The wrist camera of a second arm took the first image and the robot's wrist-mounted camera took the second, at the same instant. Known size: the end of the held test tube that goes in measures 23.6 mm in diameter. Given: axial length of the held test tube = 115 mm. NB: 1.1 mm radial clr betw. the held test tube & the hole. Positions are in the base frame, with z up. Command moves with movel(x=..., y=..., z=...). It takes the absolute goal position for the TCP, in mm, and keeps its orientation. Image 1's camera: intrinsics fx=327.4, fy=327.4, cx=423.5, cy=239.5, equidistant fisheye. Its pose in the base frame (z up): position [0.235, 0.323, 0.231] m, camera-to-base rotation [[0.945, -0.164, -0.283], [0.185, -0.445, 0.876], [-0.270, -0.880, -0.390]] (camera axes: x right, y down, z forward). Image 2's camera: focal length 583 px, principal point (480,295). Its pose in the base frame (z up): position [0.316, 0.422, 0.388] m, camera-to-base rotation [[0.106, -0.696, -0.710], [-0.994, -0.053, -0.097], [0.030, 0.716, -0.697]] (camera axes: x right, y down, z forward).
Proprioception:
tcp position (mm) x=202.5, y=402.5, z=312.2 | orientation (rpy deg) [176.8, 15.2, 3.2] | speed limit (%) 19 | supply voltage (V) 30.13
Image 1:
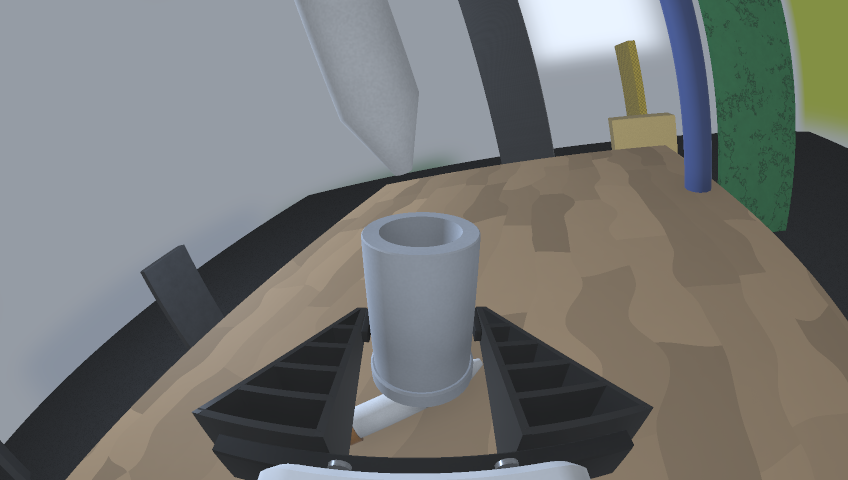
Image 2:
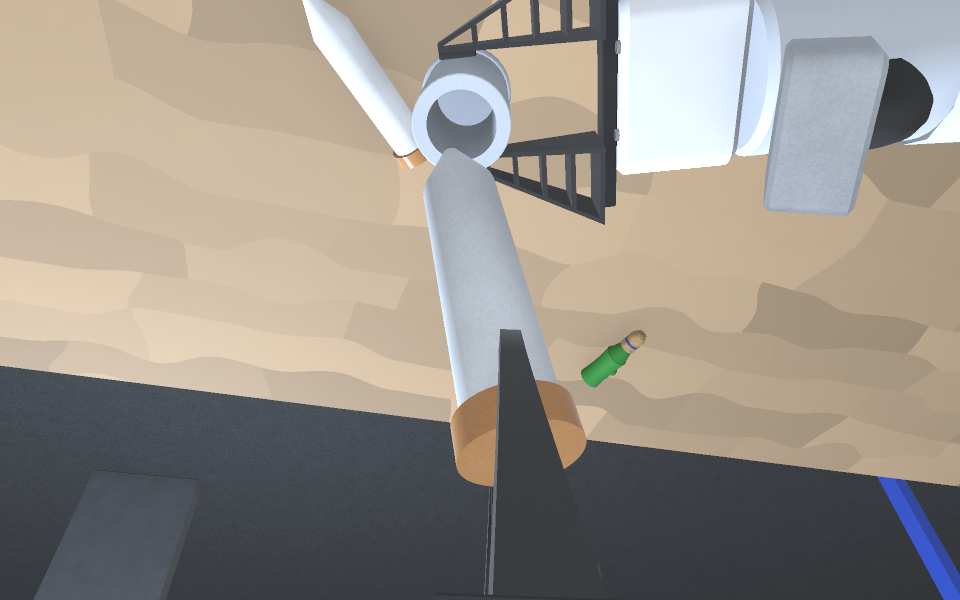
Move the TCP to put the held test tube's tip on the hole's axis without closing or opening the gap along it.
movel(x=208.1, y=400.1, z=310.9)
